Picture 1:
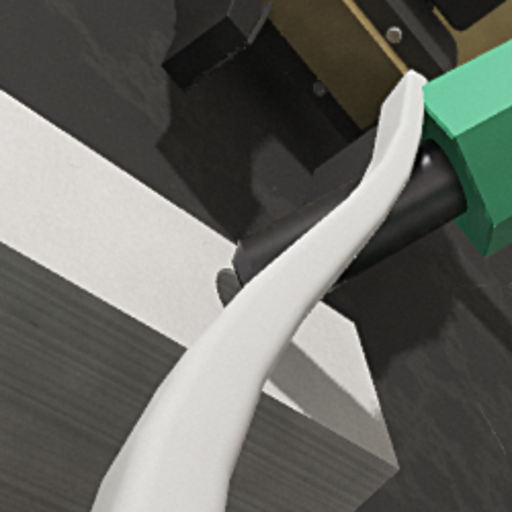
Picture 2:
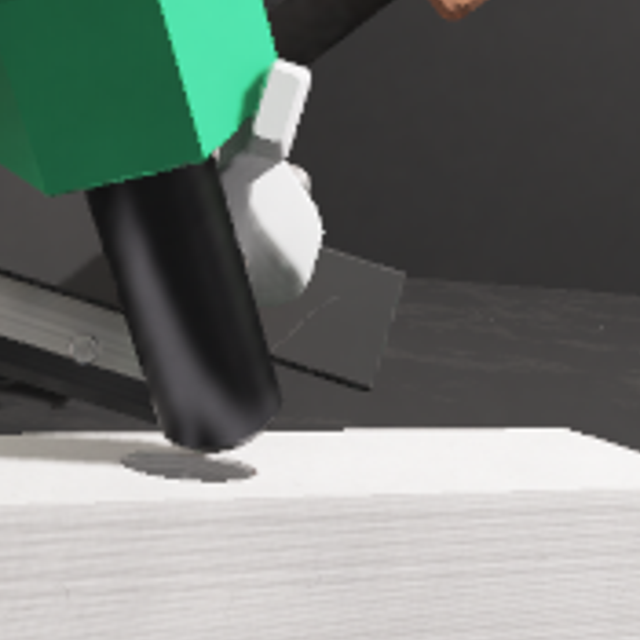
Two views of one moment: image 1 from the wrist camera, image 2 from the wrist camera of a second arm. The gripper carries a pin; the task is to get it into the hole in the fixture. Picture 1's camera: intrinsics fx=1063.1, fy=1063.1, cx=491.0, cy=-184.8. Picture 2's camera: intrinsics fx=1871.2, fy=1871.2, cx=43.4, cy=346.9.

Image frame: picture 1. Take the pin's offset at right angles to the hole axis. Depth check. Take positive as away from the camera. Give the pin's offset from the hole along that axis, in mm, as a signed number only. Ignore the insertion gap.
-5
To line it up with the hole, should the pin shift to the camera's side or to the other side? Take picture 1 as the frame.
the other side
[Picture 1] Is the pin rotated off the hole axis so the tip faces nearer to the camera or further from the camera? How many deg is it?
nearer, 26°
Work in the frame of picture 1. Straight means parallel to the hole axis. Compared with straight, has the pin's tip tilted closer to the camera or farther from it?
Closer to the camera.
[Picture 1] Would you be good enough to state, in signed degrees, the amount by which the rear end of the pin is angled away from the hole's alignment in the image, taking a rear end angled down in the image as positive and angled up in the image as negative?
+14°
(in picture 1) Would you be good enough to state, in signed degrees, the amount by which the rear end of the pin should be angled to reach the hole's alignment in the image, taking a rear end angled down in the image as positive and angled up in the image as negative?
-14°
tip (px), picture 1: [243, 289]
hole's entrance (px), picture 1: [248, 307]
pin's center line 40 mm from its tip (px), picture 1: [473, 160]
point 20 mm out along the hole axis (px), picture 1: [345, 218]
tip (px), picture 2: [225, 428]
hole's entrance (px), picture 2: [188, 465]
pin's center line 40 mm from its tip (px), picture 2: [120, 78]
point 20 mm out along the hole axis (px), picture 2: [204, 270]
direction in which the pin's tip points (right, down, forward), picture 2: [0.29, 0.84, 0.46]
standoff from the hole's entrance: 3 mm
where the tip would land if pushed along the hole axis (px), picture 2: [222, 459]
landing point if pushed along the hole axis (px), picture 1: [226, 304]
